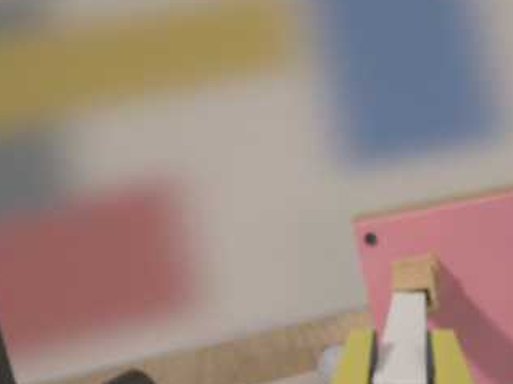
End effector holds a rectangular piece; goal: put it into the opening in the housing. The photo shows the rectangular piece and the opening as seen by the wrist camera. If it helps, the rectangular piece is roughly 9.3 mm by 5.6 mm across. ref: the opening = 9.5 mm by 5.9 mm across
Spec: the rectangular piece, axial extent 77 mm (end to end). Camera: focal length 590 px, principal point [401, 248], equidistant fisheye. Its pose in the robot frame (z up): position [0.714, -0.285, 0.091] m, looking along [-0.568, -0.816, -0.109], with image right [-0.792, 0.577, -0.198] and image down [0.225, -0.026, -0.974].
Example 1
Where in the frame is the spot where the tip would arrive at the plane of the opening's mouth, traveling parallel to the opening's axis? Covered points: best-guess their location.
[409, 301]

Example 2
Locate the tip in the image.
[409, 302]

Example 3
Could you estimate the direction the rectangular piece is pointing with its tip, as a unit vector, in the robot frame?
[-0.62, -0.79, 0.00]

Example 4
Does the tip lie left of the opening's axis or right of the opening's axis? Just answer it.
left

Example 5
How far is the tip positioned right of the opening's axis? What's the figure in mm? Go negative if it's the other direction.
-1.7

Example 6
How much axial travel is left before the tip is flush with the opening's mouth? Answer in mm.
Unclear when looking along the axis: roughly 0 to 11 mm. A side view would settle it.

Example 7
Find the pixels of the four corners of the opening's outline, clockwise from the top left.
[397, 293], [428, 287], [432, 306], [401, 312]

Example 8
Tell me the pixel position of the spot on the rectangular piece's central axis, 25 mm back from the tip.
[407, 322]

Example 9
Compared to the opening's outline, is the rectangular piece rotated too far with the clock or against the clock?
with

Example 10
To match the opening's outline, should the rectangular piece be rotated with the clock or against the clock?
against

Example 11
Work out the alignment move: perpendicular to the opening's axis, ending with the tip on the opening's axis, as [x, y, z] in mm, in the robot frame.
[-1.4, 1.1, 0.1]

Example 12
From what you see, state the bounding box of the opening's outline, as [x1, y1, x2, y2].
[397, 287, 432, 312]

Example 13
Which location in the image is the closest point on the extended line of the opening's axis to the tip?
[415, 300]

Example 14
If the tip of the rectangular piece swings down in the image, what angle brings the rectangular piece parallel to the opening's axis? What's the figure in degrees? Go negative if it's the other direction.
0

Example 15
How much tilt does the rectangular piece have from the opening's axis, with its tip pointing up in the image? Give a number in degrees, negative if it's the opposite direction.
0
